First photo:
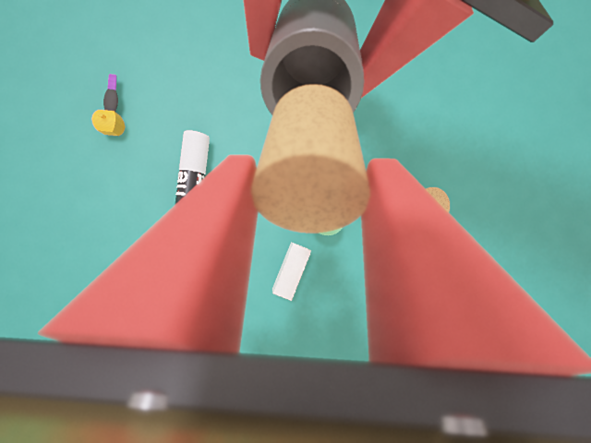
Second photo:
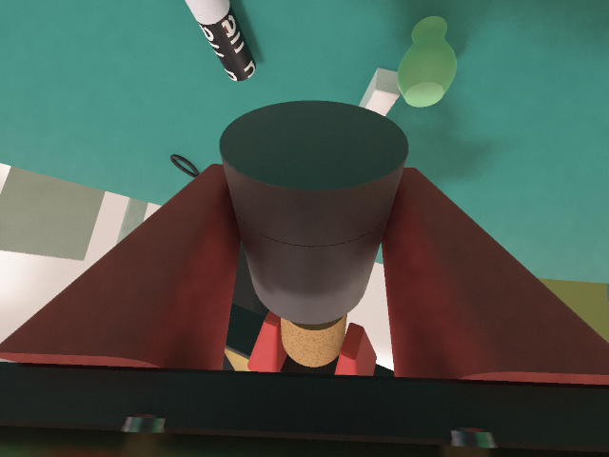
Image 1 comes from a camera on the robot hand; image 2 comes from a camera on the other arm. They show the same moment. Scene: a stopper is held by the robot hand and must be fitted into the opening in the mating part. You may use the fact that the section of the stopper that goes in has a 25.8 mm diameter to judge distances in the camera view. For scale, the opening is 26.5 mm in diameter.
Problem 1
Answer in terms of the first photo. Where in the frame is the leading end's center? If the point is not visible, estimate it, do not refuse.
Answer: (312, 125)
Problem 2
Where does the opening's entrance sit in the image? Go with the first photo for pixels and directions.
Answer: (311, 90)
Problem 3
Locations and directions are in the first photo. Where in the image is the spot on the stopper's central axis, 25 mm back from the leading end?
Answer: (310, 186)
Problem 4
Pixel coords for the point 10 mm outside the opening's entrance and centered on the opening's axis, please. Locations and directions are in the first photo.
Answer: (309, 106)
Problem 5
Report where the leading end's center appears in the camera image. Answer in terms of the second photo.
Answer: (314, 297)
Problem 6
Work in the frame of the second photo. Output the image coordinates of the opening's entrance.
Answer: (309, 269)
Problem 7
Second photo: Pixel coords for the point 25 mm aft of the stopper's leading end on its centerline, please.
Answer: (313, 328)
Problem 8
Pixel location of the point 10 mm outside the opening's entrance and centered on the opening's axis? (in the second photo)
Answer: (309, 287)
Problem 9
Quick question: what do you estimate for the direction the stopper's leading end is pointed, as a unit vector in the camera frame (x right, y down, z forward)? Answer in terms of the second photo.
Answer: [-0.01, -0.71, -0.71]
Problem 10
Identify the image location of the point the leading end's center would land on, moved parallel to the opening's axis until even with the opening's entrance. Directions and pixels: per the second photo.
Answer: (315, 267)
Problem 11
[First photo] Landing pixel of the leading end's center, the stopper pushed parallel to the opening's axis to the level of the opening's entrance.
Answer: (314, 95)
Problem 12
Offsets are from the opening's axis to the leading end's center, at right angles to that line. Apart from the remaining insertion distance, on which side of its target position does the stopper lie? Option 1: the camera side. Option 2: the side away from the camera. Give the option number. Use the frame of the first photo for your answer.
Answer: 2
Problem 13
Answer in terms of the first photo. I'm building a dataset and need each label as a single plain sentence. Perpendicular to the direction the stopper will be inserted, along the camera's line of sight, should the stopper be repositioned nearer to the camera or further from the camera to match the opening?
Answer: It should be repositioned nearer to the camera.
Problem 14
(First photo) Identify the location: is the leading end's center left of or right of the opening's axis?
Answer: Right
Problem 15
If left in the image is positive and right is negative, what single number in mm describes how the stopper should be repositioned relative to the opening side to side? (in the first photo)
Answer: +1.3 mm
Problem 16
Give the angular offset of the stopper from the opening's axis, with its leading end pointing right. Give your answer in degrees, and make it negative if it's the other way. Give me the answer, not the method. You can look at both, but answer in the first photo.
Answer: -1
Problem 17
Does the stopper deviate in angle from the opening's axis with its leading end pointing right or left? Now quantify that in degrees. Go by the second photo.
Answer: Left, 1°
